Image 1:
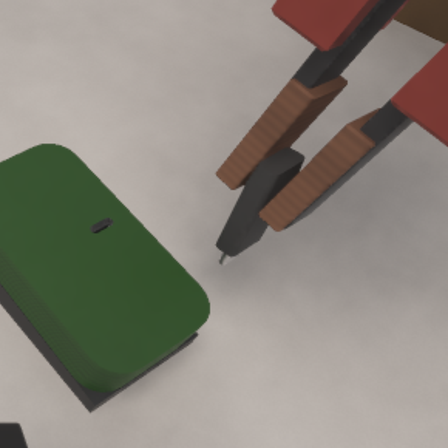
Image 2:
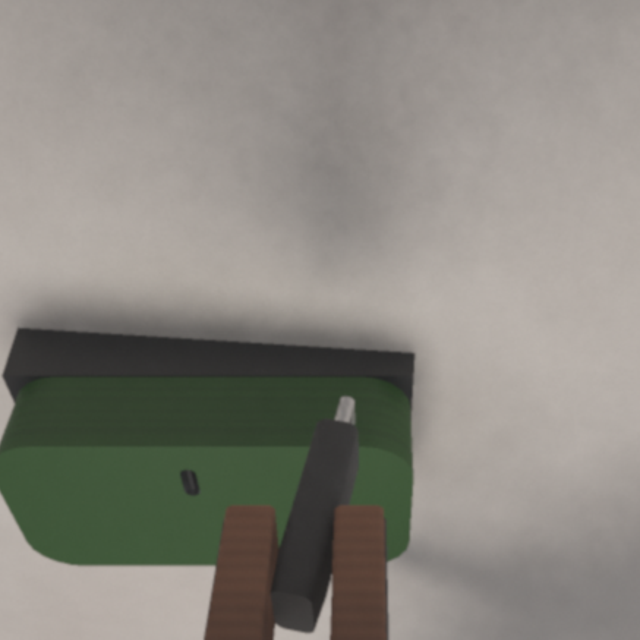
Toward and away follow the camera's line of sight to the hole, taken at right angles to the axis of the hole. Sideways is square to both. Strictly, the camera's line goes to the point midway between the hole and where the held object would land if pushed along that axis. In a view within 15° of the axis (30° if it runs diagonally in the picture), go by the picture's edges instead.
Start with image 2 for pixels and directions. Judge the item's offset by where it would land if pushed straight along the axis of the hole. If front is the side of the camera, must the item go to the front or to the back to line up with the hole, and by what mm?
To the back, 29.5 mm.

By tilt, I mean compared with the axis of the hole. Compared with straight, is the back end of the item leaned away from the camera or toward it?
Away from the camera

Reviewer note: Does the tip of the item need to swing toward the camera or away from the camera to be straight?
The tip needs to swing 3° away from the camera.

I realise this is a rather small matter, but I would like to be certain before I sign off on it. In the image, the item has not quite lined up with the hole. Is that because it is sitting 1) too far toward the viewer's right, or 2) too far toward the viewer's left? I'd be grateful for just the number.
1

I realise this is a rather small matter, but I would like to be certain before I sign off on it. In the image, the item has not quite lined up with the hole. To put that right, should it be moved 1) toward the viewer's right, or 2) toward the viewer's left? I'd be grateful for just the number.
2

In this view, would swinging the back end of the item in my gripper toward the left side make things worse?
Yes
